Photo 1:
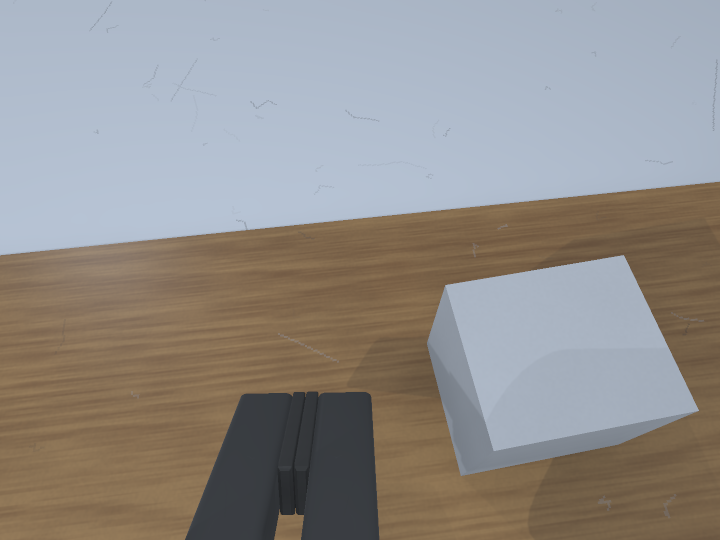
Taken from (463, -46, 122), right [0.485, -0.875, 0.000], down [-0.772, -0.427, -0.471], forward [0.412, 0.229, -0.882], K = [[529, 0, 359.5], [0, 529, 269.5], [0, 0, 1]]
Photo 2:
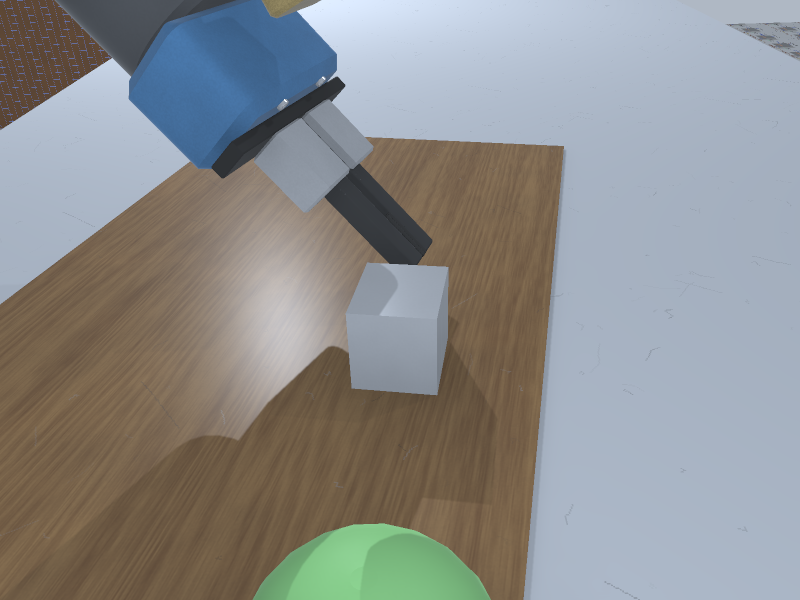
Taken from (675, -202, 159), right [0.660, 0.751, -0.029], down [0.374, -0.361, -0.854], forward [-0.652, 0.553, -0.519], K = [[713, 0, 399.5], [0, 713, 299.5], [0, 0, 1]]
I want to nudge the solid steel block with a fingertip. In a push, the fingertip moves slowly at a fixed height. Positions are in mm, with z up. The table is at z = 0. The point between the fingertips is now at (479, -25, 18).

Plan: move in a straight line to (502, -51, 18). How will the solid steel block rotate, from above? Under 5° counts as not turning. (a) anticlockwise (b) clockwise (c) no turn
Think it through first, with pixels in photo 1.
The push goes from (306, 411) to (478, 378).
In photo 1, it goes mostly right.
The center of mass is at (538, 371). Projected to the push's height, it's at (542, 367).
The push's line passes through the center of mass.
Pushing right, through the center of mass, slides it with almost no turn.
Answer: c

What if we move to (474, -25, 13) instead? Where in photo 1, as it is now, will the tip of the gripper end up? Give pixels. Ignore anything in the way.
(294, 443)

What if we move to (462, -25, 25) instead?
(250, 491)
